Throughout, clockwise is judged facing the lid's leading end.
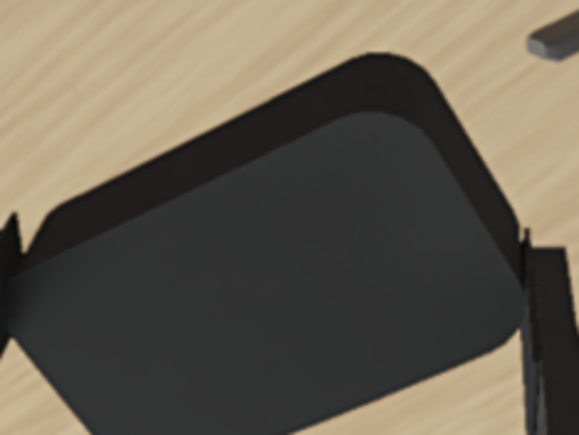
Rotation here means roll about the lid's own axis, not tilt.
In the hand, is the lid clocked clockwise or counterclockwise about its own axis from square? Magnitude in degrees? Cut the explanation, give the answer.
clockwise, 29°

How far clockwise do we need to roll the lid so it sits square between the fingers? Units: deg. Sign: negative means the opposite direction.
-29
